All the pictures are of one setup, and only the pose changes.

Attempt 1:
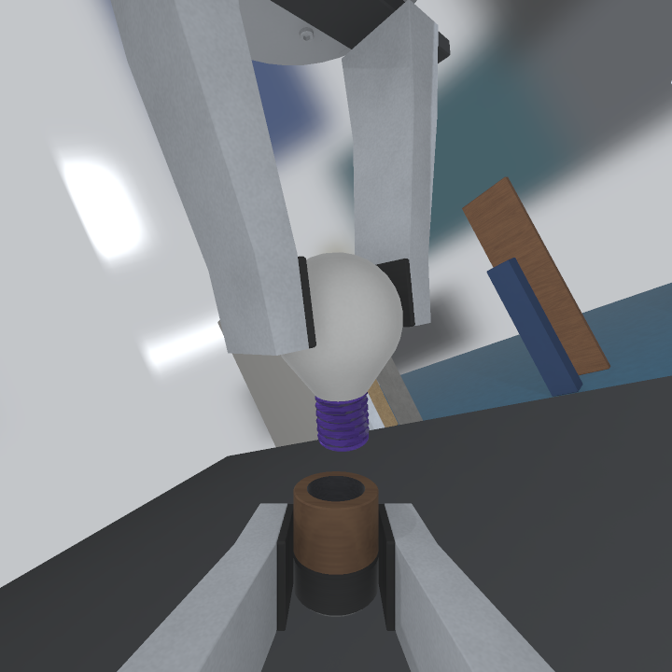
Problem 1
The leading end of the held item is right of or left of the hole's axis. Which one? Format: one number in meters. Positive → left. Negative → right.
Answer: -0.0024
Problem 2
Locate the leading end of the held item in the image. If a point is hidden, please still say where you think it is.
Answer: [343, 437]
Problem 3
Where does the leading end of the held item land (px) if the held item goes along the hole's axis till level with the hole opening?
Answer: [343, 482]

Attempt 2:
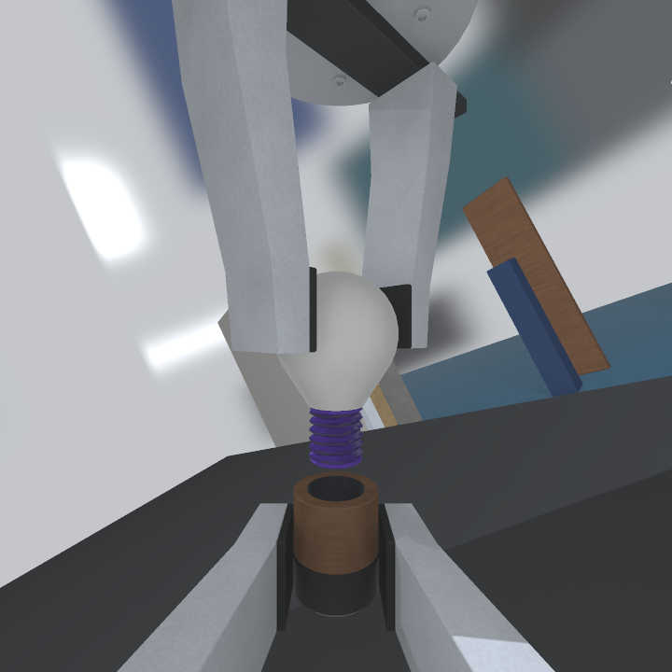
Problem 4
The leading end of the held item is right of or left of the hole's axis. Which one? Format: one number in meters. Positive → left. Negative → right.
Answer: 0.0000
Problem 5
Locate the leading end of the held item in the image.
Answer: [336, 459]
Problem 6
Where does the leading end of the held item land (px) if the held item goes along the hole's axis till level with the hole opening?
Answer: [336, 487]

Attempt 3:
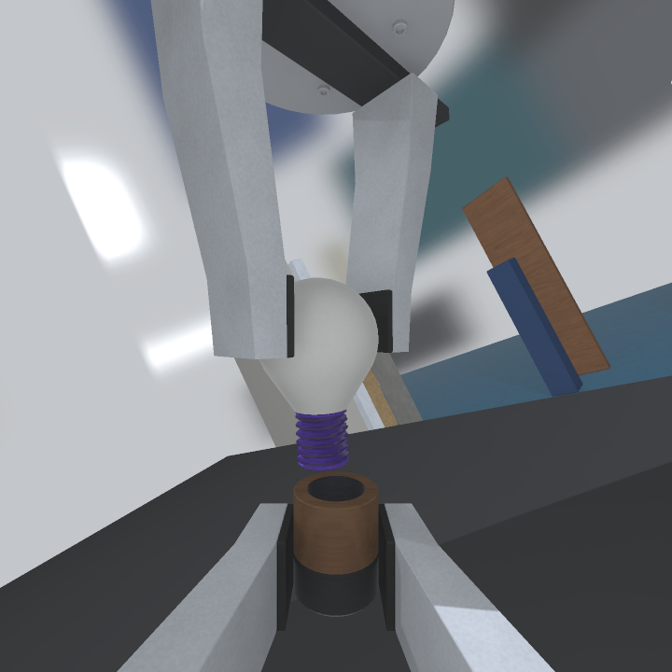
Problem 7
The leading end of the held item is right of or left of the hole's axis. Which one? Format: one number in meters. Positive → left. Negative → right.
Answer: 0.0040
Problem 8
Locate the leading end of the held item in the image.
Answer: [323, 461]
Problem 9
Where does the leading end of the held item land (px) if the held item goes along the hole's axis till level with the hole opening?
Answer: [323, 483]

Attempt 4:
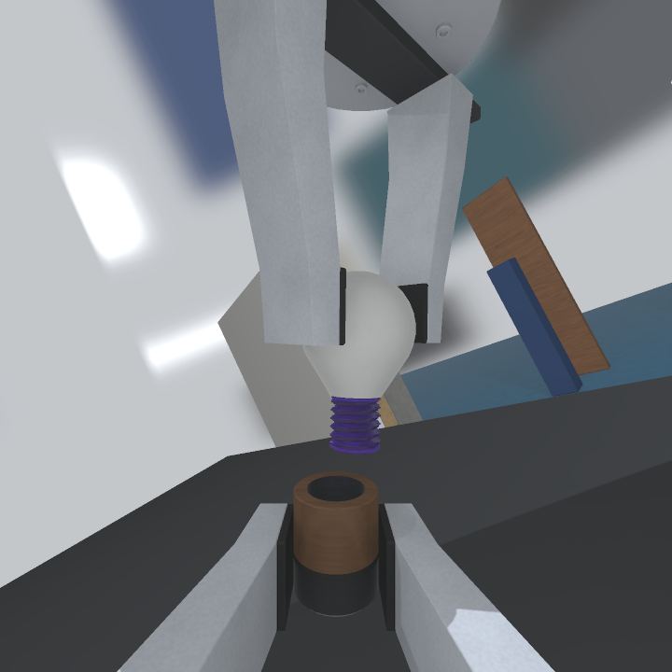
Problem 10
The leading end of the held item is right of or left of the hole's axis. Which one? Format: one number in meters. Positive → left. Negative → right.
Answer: -0.0060
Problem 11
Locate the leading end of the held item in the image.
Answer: [354, 447]
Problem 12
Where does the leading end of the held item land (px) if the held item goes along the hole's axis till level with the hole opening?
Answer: [354, 479]

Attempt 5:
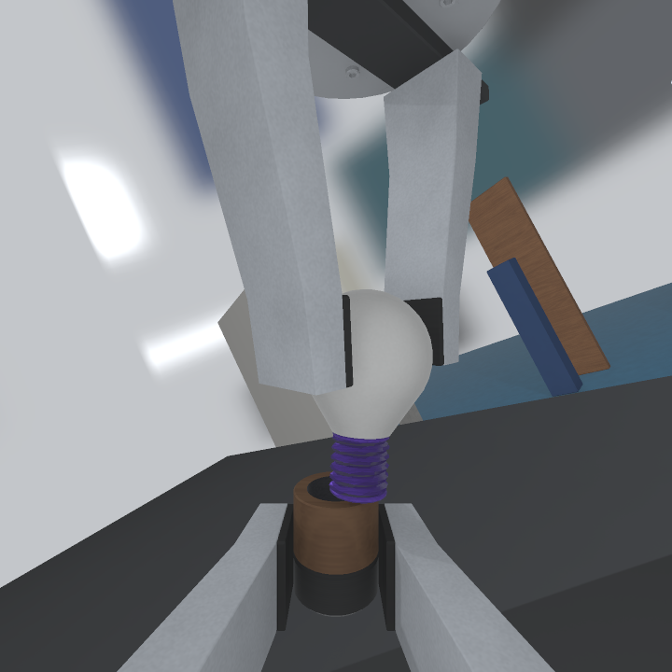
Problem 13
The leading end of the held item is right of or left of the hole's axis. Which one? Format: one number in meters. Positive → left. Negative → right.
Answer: -0.0066
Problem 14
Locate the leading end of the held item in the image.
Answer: [358, 491]
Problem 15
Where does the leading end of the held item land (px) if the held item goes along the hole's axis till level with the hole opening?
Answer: [358, 500]

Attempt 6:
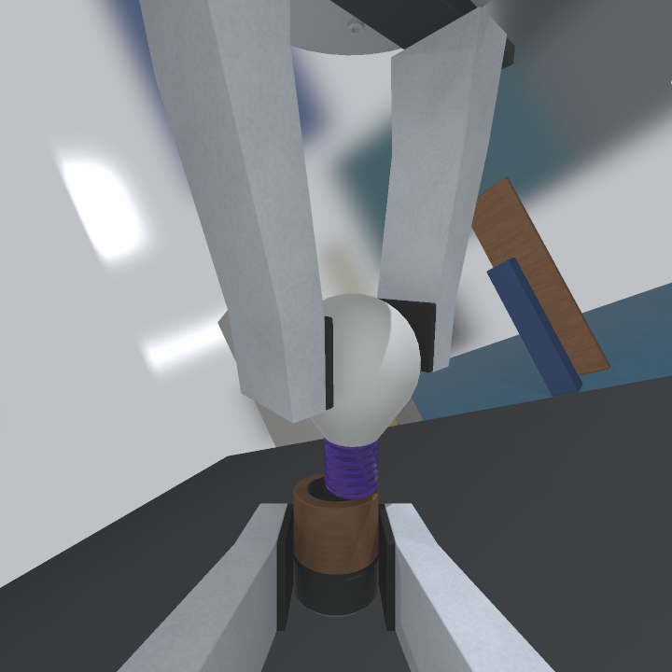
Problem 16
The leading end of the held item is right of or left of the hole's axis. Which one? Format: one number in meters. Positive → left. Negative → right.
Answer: -0.0048
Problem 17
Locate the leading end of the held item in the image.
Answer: [351, 482]
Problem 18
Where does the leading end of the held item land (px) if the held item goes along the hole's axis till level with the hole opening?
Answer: [351, 488]
